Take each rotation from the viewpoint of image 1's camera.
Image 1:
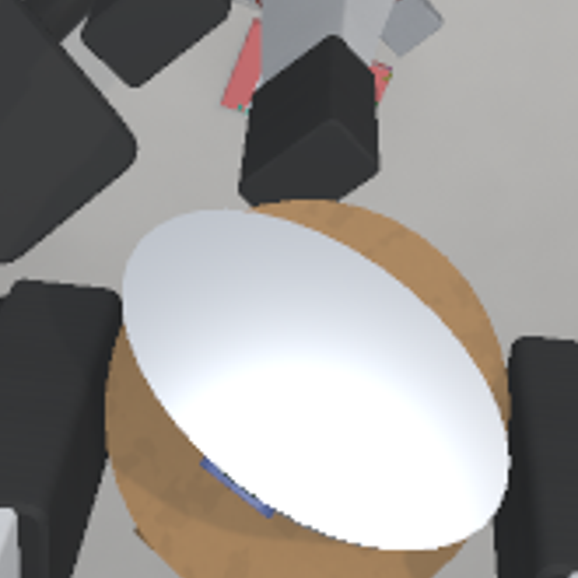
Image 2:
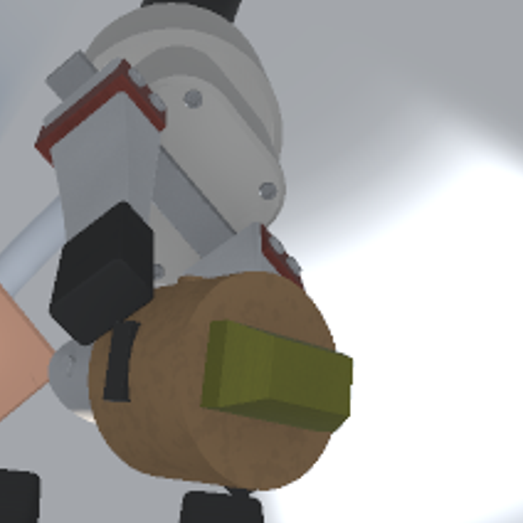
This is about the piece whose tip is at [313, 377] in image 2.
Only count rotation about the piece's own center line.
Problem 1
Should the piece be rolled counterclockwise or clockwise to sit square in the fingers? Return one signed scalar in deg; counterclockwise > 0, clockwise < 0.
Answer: 29
